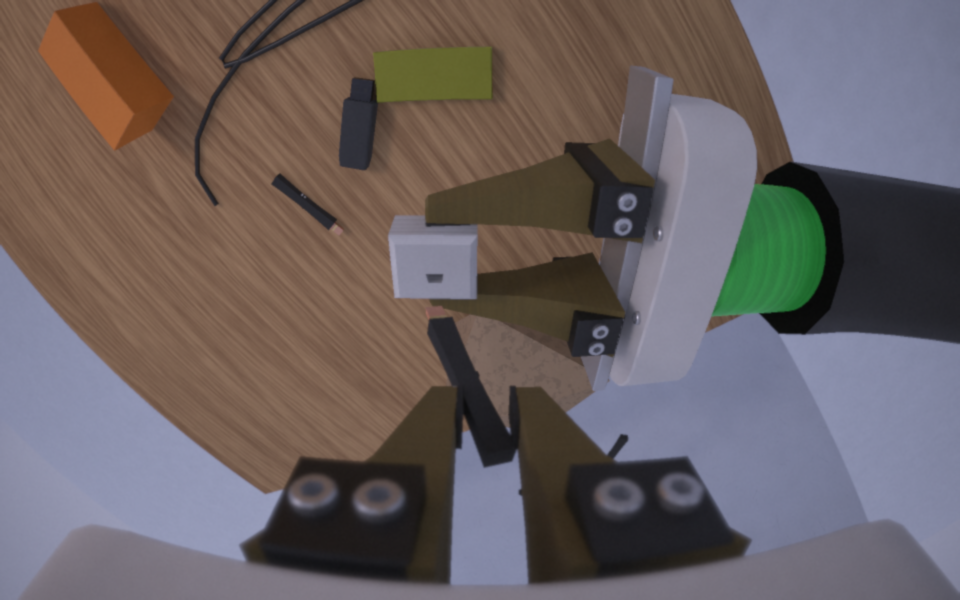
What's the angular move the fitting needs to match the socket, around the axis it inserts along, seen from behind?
9 degrees counterclockwise
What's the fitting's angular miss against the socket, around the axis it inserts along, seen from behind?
9 degrees clockwise
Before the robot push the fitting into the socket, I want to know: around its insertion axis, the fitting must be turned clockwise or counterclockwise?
Counterclockwise
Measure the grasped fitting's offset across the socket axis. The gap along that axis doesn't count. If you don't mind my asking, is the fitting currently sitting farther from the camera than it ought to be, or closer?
farther
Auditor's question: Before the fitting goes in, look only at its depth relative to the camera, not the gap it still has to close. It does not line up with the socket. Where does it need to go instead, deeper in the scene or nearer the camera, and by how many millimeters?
Nearer the camera, 2.6 mm
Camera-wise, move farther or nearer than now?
Nearer
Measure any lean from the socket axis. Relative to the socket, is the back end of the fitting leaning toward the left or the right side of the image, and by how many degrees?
Toward the right side, 20 degrees
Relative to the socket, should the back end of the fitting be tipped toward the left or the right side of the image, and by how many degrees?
Toward the left side, 20 degrees
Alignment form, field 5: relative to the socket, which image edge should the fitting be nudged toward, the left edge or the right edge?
Left edge
